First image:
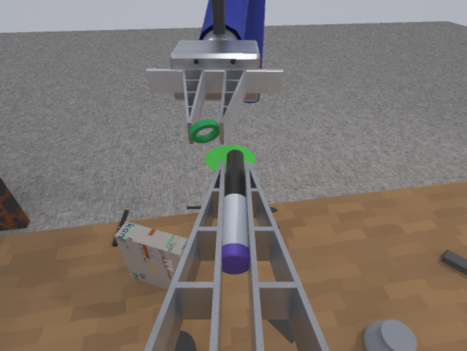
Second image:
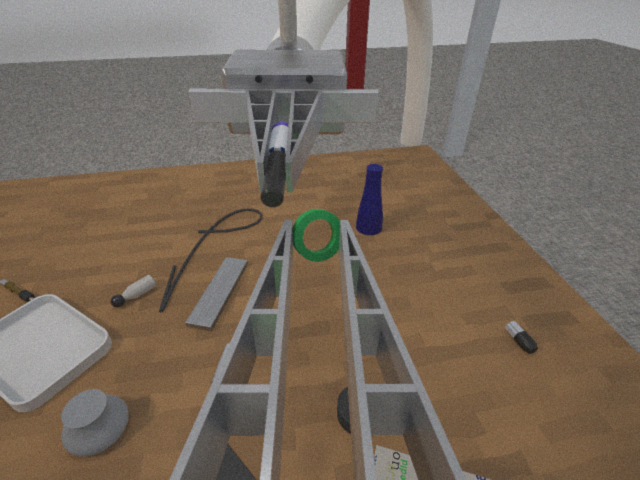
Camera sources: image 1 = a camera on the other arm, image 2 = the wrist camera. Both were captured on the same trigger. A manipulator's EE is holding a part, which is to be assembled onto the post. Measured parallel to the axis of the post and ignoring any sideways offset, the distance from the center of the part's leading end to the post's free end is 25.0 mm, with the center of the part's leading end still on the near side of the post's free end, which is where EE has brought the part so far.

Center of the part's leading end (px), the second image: (315, 234)
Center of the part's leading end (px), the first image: (206, 134)
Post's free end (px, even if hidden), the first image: (235, 155)
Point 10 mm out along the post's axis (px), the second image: (269, 212)
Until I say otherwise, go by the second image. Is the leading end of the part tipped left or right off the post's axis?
Left
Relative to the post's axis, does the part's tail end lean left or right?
Right
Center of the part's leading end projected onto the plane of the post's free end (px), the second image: (315, 200)
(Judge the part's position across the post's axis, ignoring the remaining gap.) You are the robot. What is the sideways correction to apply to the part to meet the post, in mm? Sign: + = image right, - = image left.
-19.7 mm
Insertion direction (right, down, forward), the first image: [-0.01, 0.62, -0.78]
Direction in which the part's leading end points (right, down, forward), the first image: [0.32, 0.85, -0.41]
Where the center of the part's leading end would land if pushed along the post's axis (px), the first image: (202, 155)
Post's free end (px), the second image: (271, 199)
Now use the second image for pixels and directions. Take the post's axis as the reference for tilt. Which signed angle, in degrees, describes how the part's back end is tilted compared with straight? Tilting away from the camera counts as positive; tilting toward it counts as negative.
-27°
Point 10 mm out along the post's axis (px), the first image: (235, 146)
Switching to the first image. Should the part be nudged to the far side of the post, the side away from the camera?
No
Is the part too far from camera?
Yes
